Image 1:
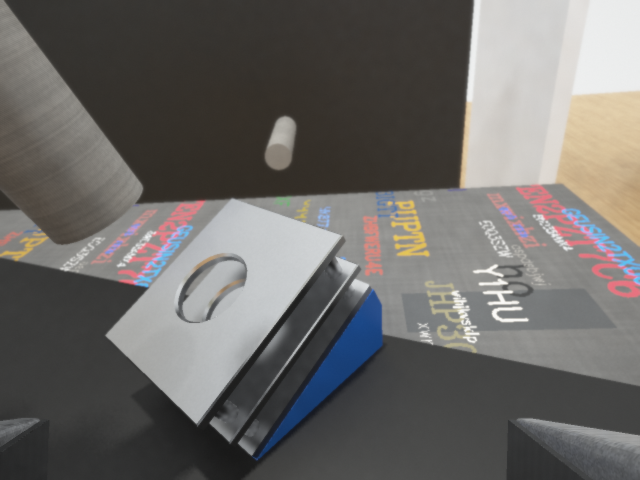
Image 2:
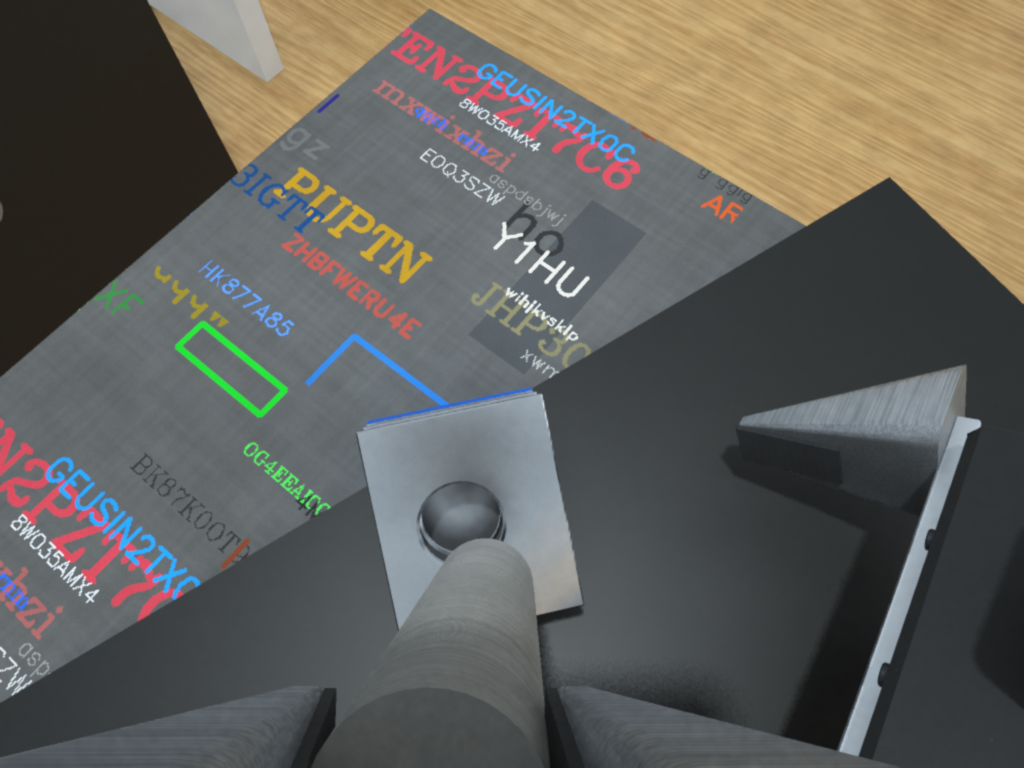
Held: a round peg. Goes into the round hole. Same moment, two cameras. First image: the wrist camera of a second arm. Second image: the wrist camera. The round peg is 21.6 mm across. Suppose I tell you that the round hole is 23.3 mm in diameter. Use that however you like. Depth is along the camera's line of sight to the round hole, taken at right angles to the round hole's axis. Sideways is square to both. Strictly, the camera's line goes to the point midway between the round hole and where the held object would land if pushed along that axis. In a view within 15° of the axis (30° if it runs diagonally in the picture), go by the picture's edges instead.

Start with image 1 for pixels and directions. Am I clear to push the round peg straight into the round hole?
Not yet. Tilt the round peg's tail end 7° down in the image and 5° closer to the camera, pivoting on its tip. Shift the round peg 5.3 mm up in the image and 4.4 mm farther from the camera. Then push it straight in.

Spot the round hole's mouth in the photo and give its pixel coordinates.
(210, 286)

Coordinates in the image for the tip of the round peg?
(98, 210)

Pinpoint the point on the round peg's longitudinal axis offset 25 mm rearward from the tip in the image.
(7, 106)

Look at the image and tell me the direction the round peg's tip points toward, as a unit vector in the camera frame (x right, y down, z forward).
[0.33, 0.72, 0.61]

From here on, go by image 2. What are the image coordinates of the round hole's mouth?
(461, 525)

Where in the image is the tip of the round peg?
(485, 587)

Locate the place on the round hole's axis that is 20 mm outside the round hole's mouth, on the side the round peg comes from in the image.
(462, 543)

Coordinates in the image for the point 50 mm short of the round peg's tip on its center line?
(470, 646)

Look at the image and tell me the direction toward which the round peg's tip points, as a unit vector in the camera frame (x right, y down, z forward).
[0.01, 0.08, 1.00]

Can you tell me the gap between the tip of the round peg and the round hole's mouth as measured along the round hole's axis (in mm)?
40.9 mm

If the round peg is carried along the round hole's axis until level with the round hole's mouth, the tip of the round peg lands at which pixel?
(479, 543)

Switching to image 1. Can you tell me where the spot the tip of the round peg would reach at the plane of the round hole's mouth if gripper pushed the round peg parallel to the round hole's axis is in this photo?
(204, 305)
